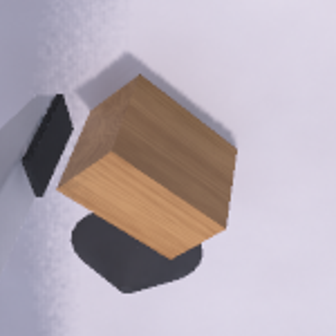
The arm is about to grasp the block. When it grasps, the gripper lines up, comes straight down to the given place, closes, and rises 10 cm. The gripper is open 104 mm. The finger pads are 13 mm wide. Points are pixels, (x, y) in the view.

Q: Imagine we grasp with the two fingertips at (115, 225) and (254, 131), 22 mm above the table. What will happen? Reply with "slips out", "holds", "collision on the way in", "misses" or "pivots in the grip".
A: holds
